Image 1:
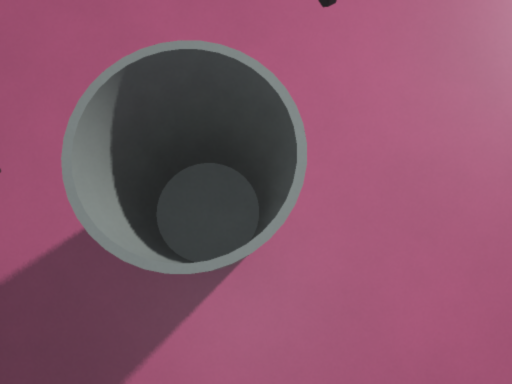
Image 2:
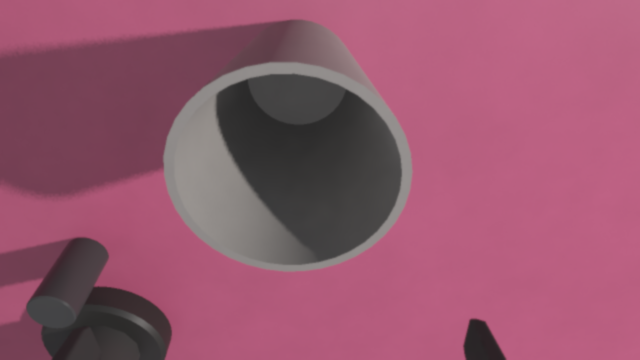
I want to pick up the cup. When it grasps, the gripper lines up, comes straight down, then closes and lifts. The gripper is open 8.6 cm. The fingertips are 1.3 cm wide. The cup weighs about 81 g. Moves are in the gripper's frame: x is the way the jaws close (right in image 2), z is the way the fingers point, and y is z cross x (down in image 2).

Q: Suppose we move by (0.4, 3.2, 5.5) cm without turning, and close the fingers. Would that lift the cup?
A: No.

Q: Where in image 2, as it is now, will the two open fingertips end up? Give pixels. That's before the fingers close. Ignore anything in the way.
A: (190, 272) and (421, 267)
